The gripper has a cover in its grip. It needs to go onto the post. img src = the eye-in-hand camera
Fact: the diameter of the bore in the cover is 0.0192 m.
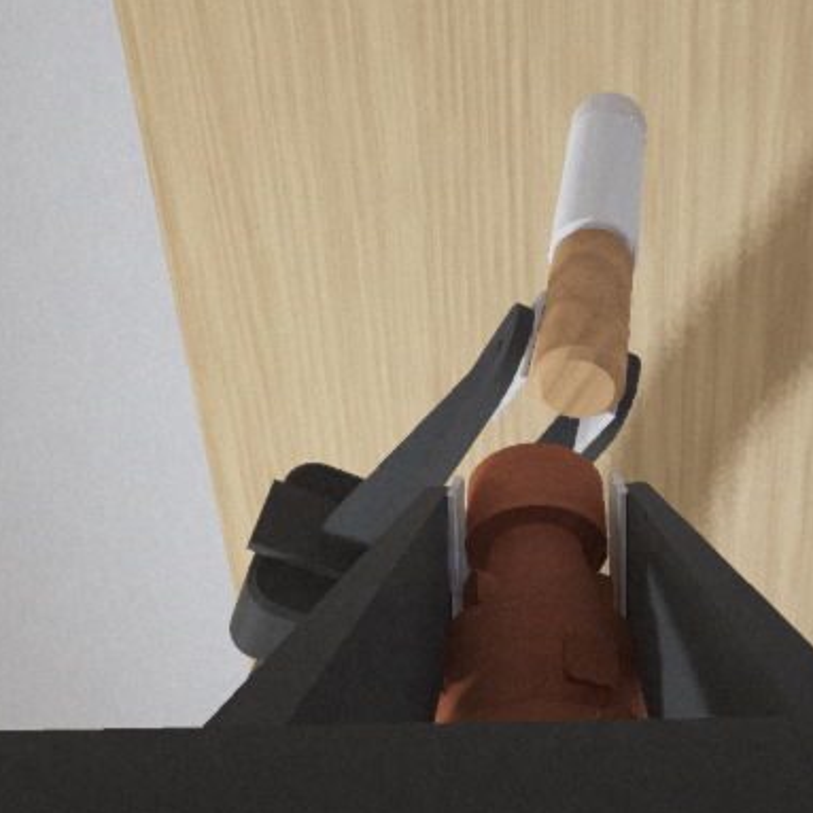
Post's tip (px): [577, 389]
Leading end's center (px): [535, 489]
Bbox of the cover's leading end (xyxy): [467, 441, 602, 533]
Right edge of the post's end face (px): [614, 394]
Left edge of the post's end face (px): [540, 384]
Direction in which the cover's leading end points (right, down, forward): [-0.01, -0.74, 0.67]
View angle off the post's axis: 41.2°
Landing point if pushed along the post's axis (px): [549, 396]
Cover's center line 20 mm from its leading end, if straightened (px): [521, 579]

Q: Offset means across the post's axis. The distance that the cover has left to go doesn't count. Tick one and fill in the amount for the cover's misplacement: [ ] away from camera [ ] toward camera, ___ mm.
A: Away from camera, 2.6 mm

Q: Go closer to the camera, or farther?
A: Closer.

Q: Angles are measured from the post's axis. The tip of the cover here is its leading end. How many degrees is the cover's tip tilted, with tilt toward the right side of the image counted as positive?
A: -7.0°

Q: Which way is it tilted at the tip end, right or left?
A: left

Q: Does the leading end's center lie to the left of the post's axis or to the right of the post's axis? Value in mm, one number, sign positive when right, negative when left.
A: -5.2

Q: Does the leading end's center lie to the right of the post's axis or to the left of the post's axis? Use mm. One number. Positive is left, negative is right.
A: 5.2
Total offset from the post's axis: 5.9 mm
